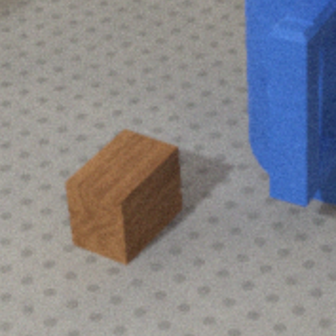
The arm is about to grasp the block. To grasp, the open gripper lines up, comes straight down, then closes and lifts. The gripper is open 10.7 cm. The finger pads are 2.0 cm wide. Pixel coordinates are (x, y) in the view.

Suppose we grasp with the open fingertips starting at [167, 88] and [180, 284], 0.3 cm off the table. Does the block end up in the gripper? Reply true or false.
false
